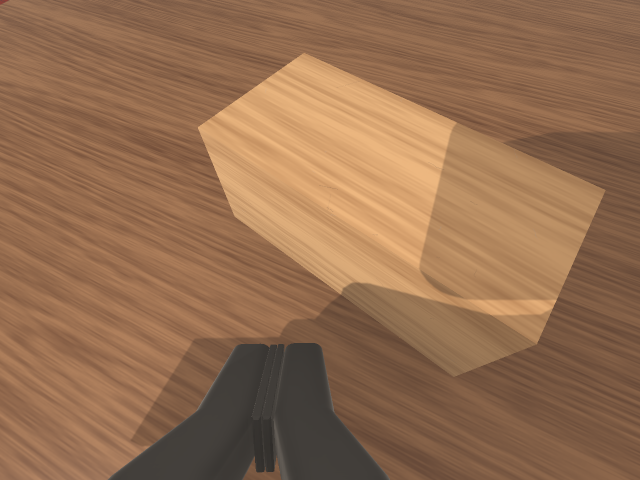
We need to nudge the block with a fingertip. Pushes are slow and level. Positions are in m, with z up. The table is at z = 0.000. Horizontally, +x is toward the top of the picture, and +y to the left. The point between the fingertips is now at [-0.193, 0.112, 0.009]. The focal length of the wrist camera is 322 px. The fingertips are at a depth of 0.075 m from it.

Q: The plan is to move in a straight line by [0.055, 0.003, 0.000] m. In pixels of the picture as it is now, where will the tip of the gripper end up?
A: [279, 181]

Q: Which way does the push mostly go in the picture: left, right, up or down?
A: up

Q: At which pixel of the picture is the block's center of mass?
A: [374, 206]

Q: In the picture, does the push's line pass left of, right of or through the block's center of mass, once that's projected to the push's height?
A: Left of it

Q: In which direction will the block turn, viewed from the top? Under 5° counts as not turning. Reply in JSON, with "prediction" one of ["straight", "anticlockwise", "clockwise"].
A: {"prediction": "clockwise"}
